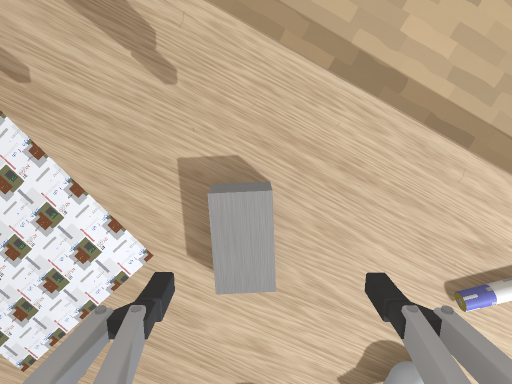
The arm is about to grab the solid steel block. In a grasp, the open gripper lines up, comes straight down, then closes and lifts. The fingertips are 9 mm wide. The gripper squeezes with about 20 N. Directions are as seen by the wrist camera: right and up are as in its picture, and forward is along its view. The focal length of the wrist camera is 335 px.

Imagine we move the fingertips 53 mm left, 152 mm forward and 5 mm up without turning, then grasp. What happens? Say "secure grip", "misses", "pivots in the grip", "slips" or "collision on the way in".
collision on the way in

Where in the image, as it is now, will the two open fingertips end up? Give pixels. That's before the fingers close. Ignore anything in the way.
[158, 235] and [261, 236]

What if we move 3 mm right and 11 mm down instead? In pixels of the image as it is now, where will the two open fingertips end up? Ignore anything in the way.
[180, 302] and [370, 302]

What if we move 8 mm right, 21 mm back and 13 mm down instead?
[181, 322] and [397, 322]

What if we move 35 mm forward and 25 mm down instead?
[187, 306] and [347, 306]

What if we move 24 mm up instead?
[174, 237] and [364, 238]
